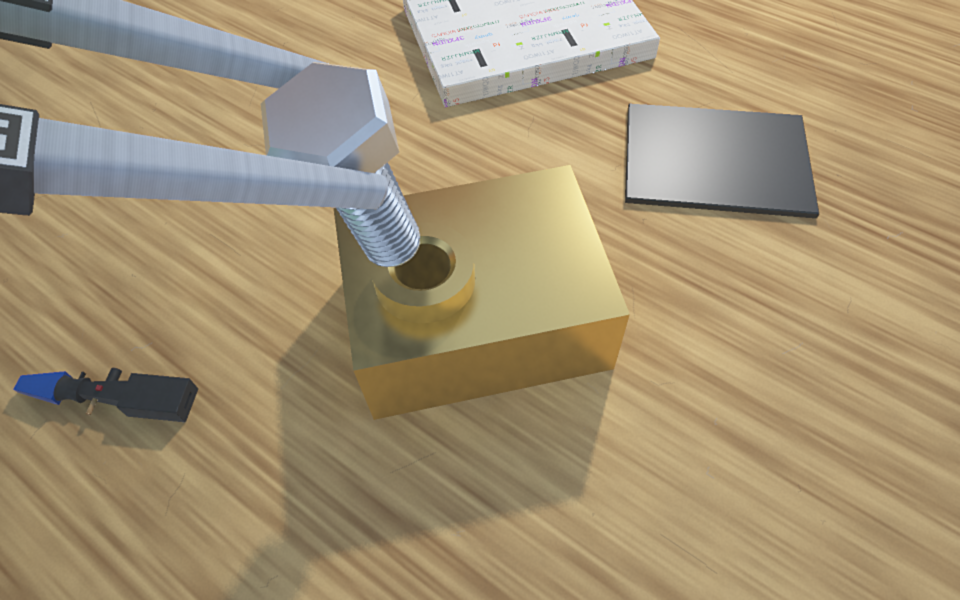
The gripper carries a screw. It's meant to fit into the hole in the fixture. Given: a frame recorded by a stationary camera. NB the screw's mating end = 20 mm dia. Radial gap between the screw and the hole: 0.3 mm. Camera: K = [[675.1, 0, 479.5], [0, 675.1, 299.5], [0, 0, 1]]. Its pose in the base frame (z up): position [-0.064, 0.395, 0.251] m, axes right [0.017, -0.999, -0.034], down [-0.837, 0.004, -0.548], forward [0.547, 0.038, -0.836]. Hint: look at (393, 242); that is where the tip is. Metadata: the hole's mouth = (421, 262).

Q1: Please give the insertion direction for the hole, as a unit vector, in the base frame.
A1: [0.00, 0.00, -1.00]
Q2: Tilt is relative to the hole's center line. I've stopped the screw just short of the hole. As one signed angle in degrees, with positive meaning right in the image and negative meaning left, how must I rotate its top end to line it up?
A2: 9°
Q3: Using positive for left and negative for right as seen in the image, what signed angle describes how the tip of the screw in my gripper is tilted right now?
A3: -9°
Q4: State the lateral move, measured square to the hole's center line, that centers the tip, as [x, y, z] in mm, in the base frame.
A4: [2.7, -8.1, 0.0]
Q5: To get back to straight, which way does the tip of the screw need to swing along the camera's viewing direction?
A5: Toward the camera
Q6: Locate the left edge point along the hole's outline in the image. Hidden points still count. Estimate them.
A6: (393, 268)
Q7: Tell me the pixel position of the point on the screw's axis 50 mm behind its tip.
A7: (343, 152)
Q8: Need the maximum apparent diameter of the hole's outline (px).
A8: 57 px
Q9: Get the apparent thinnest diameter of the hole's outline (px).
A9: 45 px
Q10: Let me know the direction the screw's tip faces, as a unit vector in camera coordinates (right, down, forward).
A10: [0.15, 0.42, 0.90]
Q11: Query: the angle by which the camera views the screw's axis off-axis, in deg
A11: 34 degrees
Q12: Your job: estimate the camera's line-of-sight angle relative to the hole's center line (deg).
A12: 37 degrees
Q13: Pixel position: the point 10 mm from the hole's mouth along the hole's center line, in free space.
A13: (418, 245)
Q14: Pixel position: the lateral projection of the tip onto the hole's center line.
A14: (417, 236)
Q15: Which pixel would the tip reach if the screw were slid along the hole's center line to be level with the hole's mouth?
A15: (399, 268)
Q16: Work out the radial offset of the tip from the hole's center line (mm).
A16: 8.5 mm
